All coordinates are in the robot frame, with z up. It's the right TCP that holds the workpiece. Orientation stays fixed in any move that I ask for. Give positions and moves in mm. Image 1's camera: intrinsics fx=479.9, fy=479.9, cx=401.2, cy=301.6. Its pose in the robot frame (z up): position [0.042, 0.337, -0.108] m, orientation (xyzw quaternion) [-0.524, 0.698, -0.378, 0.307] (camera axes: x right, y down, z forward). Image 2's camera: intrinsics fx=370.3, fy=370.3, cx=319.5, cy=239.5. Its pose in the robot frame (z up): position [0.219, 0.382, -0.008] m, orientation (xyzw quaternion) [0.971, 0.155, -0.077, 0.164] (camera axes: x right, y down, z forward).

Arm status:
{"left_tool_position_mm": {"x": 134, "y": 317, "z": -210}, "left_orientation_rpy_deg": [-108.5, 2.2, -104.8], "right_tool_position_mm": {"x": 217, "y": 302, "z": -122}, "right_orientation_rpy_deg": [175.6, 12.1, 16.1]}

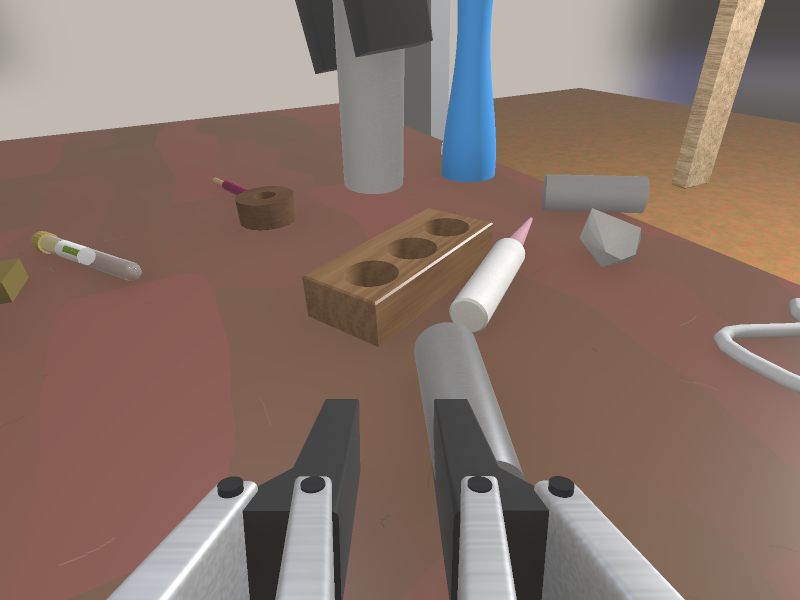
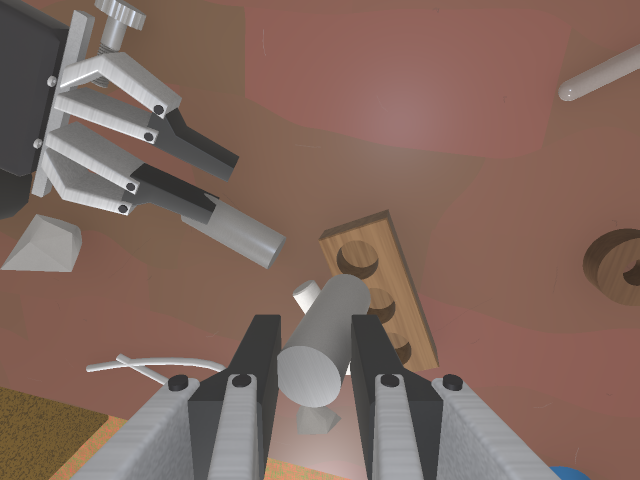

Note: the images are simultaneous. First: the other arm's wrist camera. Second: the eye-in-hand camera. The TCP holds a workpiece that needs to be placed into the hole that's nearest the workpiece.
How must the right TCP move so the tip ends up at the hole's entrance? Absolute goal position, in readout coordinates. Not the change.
{"x": 217, "y": 306, "z": -161}
